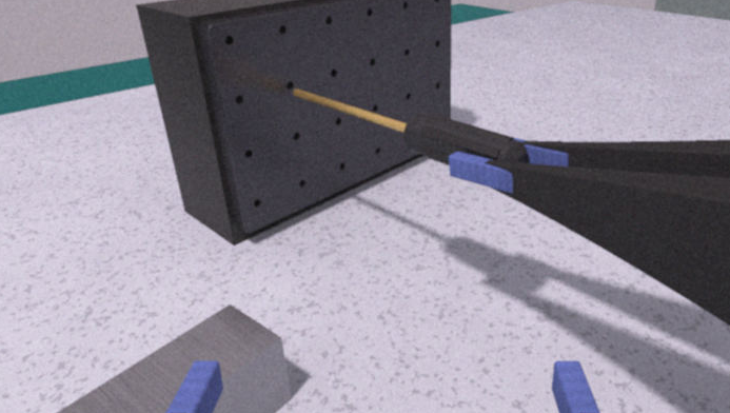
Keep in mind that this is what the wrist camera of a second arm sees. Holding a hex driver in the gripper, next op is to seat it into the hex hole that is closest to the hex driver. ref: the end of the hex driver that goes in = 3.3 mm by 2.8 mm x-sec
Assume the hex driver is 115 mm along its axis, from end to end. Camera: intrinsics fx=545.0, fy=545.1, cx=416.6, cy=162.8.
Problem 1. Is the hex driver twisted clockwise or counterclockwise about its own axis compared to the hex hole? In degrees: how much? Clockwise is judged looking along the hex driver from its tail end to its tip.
Can't tell exactly from this view: somewhere between 11° counterclockwise and 51° counterclockwise. I'd look again from closer, or from another side.

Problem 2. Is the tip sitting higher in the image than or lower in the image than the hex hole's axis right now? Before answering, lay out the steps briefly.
Tip at [295, 92], hex hole at [290, 85]
Gap along the axis ≈ 4.4 mm
Pushed straight in, it lands at [289, 90]
Its miss has a component of 4.7 px down in the image
Scale that way ≈ 2.29 px/mm
Offset = 4.7 / 2.29 = 2.1 mm
Answer: lower

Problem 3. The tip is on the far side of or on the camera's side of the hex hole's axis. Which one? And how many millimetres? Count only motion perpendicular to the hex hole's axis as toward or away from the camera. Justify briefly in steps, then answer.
Tip at [295, 92], hex hole at [290, 85]
Gap along the axis ≈ 4.4 mm
Pushed straight in, it lands at [289, 90]
Its miss has a component of 0.8 px away from the camera
Scale that way ≈ 1.89 px/mm
Offset = 0.8 / 1.89 = 0.4 mm
Answer: far side, 0.4 mm

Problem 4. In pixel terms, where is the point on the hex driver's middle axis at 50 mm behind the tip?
[375, 118]

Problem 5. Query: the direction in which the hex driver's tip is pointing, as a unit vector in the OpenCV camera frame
[-0.73, -0.28, 0.62]

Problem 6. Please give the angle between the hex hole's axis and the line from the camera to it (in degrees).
37°

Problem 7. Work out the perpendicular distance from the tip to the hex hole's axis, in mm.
2.1 mm
